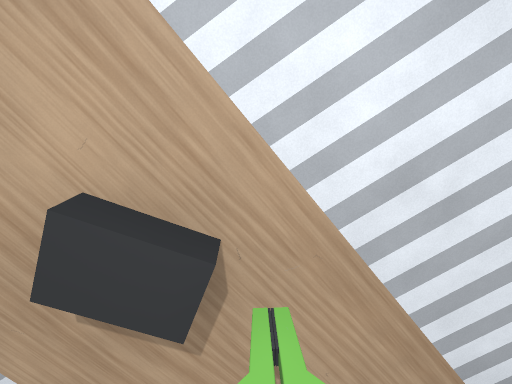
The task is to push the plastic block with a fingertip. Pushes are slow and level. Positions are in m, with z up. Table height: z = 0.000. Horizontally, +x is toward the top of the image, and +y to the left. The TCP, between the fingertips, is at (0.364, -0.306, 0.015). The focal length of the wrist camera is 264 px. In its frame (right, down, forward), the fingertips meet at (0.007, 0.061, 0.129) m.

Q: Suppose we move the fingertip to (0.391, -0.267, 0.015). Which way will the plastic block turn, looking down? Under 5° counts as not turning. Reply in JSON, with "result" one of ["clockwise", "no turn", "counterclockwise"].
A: {"result": "counterclockwise"}

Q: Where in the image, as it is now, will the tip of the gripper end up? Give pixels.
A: (187, 269)

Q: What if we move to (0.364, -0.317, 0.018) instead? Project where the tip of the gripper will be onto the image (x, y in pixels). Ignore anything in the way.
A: (295, 319)
